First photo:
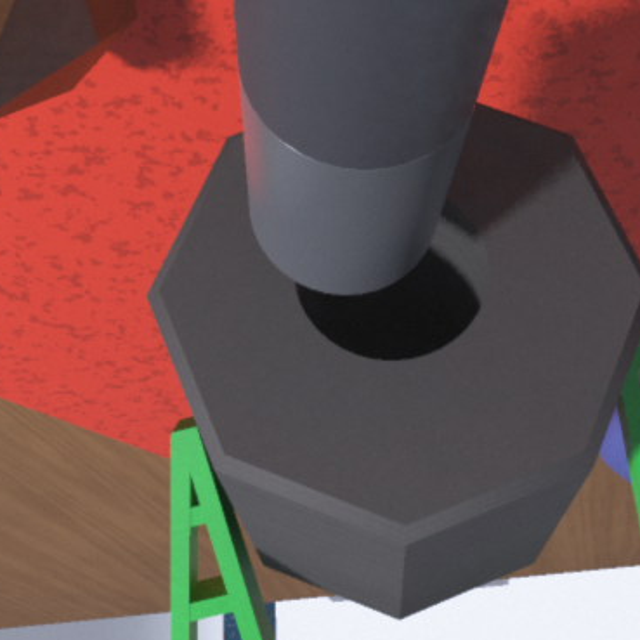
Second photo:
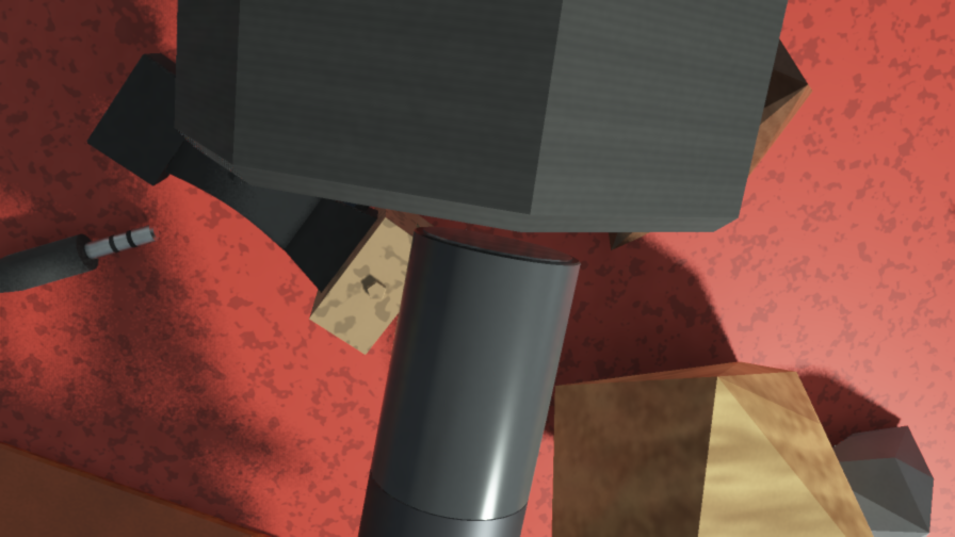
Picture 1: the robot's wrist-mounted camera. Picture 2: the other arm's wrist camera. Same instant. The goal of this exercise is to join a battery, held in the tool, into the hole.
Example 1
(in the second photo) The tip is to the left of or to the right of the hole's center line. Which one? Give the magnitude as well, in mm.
right, 4.4 mm
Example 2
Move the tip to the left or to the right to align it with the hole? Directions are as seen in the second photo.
left
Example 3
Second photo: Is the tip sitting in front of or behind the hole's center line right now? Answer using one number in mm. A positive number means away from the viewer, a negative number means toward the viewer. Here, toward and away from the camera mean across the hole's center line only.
4.7
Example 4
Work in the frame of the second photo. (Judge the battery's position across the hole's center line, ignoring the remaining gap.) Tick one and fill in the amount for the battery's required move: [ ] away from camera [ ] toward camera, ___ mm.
Toward camera, 4.7 mm
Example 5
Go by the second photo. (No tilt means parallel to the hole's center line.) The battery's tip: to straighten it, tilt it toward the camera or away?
Toward, by 6.2°.
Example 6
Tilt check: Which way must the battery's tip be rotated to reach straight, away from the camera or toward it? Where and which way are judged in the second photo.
The tip must be rotated 6.2° toward the camera.
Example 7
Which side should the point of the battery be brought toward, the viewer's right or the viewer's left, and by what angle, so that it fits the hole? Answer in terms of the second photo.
The viewer's left, 3.4°
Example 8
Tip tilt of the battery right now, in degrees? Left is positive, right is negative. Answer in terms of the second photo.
-3.4°
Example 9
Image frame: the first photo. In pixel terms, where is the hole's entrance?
[391, 269]
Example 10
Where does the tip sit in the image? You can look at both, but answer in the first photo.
[344, 206]
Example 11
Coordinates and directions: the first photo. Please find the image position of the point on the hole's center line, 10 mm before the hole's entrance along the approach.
[391, 229]
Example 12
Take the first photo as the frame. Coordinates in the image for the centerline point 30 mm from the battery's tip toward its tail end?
[360, 65]
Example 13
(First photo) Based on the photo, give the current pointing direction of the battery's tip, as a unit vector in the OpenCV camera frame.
[-0.09, 0.21, 0.97]
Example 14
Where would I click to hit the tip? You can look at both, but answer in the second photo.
[497, 242]
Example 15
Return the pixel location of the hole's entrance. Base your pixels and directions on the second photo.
[469, 173]
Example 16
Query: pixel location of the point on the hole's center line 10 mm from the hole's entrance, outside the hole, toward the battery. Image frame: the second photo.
[458, 257]
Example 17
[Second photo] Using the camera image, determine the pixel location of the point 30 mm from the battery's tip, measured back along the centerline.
[452, 467]
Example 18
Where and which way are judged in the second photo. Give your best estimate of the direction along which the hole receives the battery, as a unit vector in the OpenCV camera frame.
[0.13, -0.96, -0.25]
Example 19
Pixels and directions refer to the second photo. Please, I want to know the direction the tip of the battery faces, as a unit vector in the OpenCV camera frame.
[0.19, -0.97, -0.14]
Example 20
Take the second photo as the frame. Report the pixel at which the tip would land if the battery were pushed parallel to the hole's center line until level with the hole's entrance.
[507, 174]
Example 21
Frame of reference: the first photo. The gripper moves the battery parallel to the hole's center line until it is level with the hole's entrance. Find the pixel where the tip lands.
[346, 242]
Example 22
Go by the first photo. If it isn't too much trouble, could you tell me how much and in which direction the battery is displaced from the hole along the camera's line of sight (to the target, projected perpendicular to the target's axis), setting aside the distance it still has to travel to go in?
3.8 mm away from the camera
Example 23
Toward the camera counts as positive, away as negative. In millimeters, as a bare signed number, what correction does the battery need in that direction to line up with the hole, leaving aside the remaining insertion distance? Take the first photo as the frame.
3.8
